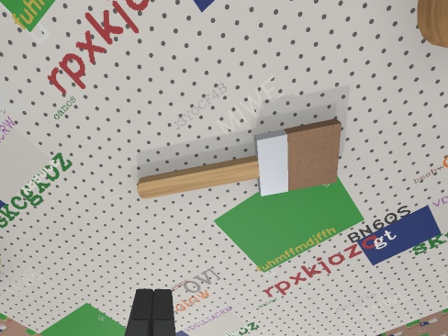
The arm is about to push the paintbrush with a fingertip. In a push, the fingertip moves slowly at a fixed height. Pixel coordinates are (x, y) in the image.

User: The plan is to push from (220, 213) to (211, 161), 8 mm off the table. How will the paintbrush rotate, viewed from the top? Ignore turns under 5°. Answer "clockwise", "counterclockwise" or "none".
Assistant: clockwise

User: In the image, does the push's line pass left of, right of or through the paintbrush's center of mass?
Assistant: Left of it

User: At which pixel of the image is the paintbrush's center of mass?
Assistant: (258, 166)
